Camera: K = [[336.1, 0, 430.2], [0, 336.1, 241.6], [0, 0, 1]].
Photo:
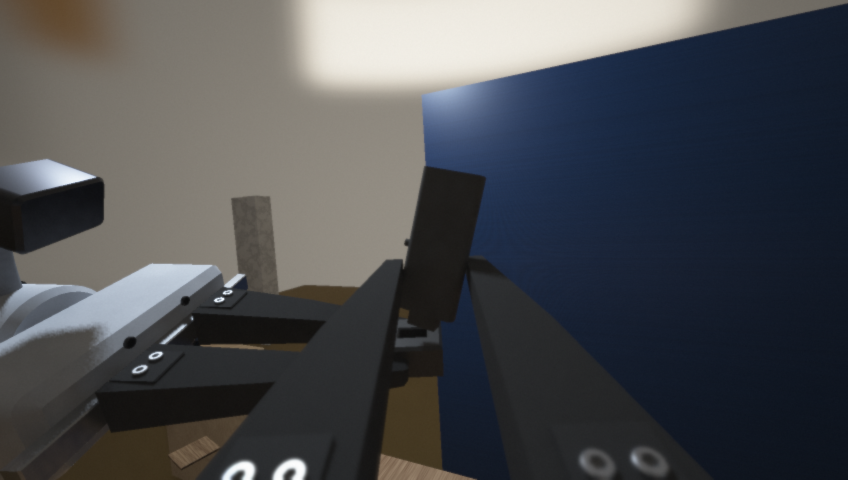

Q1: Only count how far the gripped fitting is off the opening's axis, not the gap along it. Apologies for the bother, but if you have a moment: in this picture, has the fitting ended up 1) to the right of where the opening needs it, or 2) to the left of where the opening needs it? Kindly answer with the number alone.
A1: 1
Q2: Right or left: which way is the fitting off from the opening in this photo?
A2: It's off to the right.
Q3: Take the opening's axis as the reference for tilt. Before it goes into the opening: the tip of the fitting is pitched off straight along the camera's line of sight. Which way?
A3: Toward the lens
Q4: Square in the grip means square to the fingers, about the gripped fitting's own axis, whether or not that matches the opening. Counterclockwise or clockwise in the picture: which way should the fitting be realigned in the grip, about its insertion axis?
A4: counterclockwise
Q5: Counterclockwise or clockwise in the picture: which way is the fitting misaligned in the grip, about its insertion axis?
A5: clockwise
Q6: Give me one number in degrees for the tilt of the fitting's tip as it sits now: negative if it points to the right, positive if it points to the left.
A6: +15°
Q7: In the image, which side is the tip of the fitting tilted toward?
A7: Left
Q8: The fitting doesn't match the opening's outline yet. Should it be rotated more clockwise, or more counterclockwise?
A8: It should be rotated more counterclockwise.
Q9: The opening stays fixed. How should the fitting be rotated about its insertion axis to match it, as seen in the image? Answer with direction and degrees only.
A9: counterclockwise 20 degrees
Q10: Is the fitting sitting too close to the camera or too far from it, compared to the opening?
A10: Too close
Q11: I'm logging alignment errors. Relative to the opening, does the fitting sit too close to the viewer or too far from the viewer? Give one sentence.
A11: It sits too close to the viewer.
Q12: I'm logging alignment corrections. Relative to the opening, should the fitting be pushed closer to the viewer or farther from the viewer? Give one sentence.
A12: It should be pushed farther from the viewer.
